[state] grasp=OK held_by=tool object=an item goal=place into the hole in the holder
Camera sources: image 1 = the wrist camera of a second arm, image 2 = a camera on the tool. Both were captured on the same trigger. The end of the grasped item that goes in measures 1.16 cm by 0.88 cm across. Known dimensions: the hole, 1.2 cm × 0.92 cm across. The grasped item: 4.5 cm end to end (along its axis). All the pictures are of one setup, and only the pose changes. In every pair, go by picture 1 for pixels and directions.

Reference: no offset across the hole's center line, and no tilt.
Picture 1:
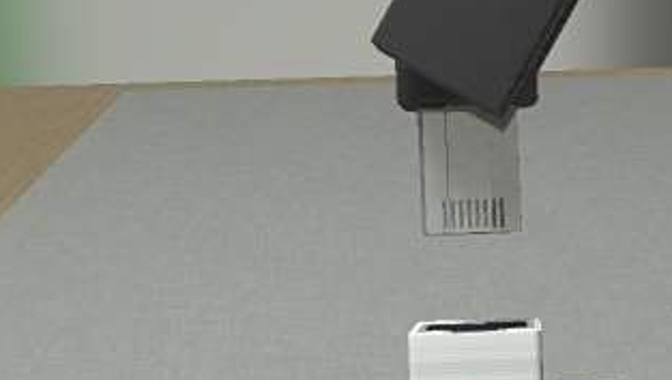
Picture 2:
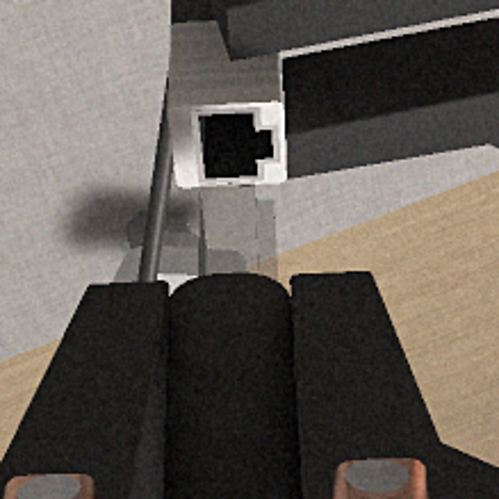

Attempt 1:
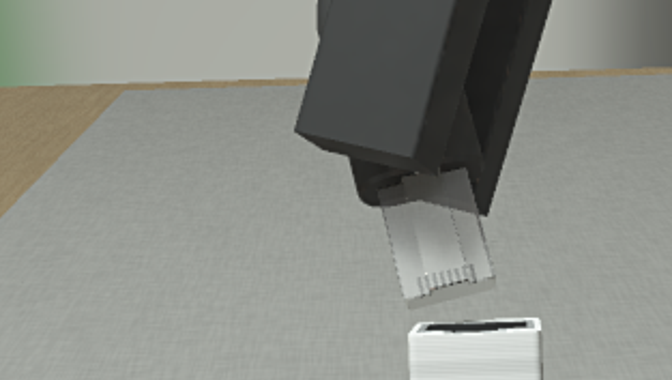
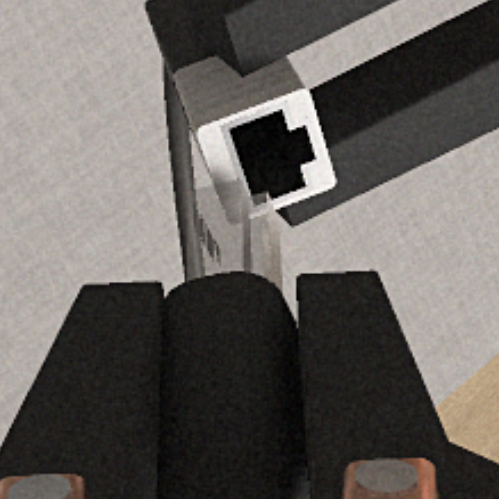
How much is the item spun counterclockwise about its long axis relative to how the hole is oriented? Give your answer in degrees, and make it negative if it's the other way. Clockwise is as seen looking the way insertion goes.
4
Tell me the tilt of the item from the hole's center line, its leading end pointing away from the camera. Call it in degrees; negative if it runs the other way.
-17
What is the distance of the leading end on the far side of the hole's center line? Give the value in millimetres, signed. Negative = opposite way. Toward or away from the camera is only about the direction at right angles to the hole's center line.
7.0
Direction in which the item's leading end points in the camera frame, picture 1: [0.26, 0.93, -0.25]
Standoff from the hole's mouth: 3.3 mm

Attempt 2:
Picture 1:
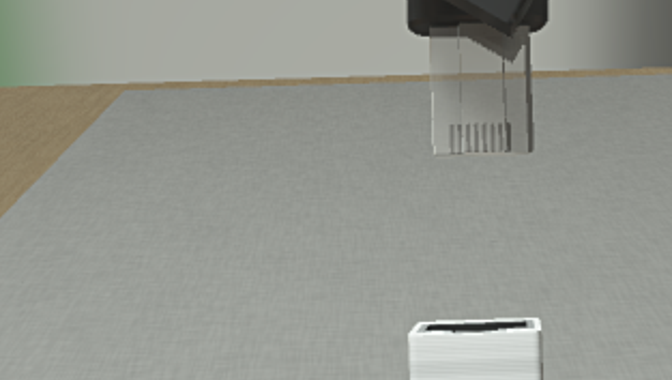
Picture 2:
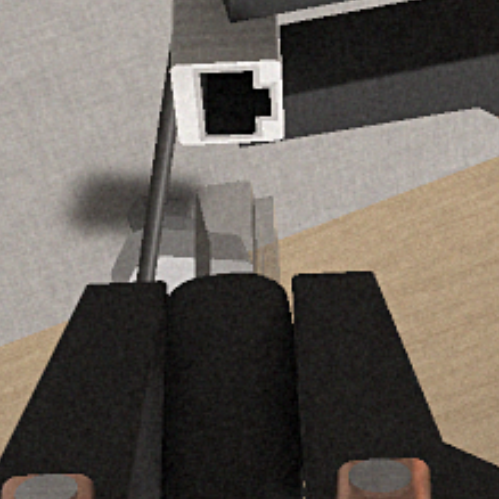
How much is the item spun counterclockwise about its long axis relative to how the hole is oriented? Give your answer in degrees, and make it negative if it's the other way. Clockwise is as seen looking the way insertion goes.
5
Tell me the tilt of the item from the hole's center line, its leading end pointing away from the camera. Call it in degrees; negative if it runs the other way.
0
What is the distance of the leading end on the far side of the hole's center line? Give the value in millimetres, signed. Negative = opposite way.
-0.1
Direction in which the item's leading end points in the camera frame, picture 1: [0.04, 1.00, 0.02]
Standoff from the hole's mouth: 20.4 mm
